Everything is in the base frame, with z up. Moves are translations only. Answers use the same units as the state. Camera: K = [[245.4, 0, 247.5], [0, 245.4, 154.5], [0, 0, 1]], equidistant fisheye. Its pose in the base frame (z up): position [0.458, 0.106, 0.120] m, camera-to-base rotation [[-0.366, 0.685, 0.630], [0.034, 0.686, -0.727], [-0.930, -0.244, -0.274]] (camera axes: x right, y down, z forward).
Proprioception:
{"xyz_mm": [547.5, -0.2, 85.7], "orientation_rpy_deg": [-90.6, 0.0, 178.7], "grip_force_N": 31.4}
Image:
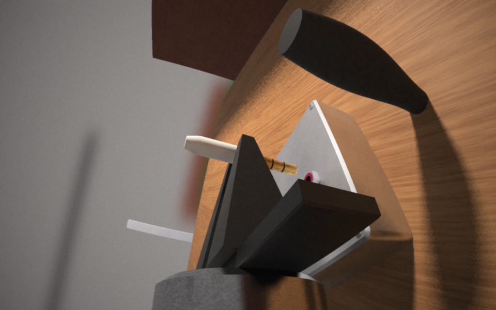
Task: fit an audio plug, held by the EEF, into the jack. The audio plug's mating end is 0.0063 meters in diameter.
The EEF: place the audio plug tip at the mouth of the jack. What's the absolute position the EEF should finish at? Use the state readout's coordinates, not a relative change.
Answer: [548.0, 5.8, 77.7]
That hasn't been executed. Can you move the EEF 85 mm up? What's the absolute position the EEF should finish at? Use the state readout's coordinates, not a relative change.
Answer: [547.5, -0.2, 170.7]
